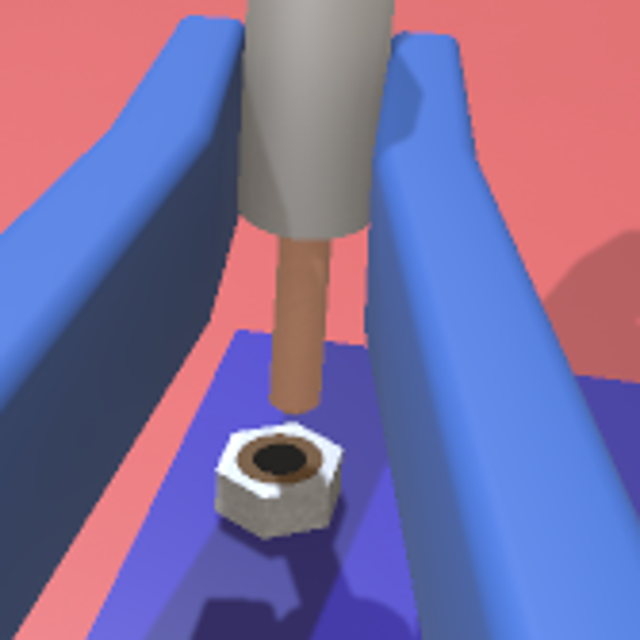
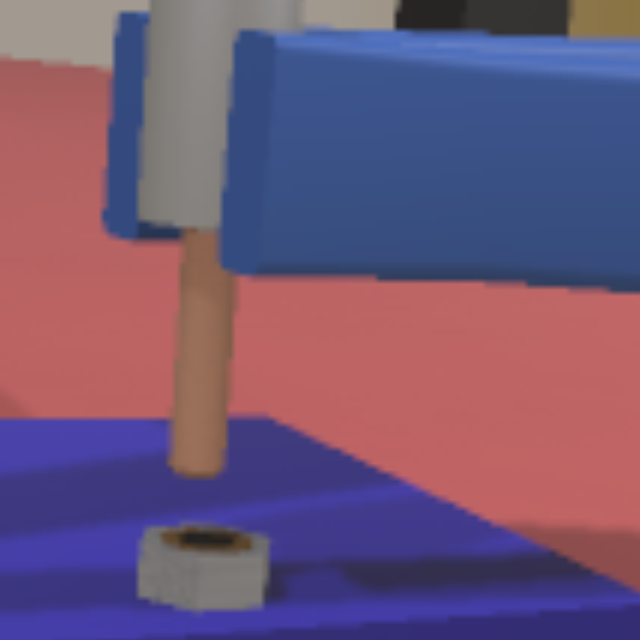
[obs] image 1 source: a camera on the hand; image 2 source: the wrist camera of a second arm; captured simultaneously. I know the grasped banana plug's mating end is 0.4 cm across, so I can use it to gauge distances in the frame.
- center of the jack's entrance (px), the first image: [280, 459]
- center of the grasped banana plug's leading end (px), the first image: [294, 404]
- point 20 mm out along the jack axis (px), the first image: [286, 240]
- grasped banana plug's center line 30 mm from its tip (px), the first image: [317, 60]
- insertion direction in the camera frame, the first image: [-0.09, 0.89, 0.44]
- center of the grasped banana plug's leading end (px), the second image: [195, 474]
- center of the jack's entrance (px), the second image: [206, 540]
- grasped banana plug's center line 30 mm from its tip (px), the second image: [223, 48]
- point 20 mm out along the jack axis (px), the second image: [229, 265]
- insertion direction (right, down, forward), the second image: [-0.11, 0.97, 0.23]
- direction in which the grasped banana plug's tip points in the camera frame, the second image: [-0.09, 0.97, 0.21]
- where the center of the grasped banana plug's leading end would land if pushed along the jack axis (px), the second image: [190, 538]
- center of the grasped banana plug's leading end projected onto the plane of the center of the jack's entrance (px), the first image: [292, 454]

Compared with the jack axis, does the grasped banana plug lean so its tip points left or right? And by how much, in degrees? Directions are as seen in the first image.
left, 2°

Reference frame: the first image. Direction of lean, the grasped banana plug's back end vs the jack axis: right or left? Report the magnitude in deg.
right, 2°
